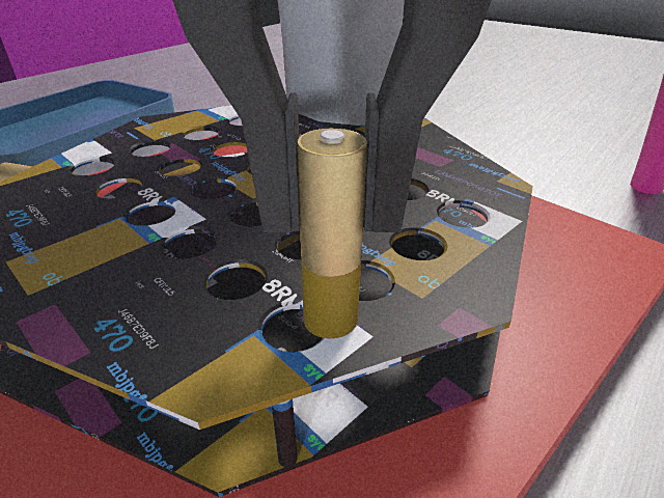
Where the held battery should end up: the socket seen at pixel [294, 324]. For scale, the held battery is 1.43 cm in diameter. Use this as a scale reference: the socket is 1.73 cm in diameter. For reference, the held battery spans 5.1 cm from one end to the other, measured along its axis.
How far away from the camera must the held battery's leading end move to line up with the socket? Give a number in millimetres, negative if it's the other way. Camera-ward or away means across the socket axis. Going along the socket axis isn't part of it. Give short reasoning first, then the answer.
Tip at [330, 319], socket at [294, 324]
Gap along the axis ≈ 0.2 mm
Pushed straight in, it lands at [330, 320]
Its miss has a component of 2.9 px farther from the camera
Scale that way ≈ 2.71 px/mm
Offset = 2.9 / 2.71 = 1.1 mm
Final answer: -1.1

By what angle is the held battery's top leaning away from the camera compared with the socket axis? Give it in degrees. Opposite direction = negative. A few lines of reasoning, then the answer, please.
If it were straight, the held battery would be seen about 46° from end-on
It's seen about 46° from end-on
Its top leans 46 - 46 = 0°
Final answer: 0

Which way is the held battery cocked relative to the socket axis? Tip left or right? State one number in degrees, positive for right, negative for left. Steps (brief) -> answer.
Tip at [330, 319]
50 mm back along its center line: [332, 140]
If it were straight, that would be at [330, 140]
The difference has a component of 2.2 px right
At about 4.96 px/mm, that's 2.2 / 4.96 = 0.4 mm
Its top leans asin(0.4 / 50) = 0° that way
Final answer: 0

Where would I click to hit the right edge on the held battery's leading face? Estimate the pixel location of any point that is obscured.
[357, 318]

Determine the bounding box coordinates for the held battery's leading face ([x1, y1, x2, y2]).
[303, 301, 357, 339]

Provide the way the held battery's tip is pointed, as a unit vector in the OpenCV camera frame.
[-0.01, 0.81, 0.58]

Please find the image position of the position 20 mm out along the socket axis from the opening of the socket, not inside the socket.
[290, 264]
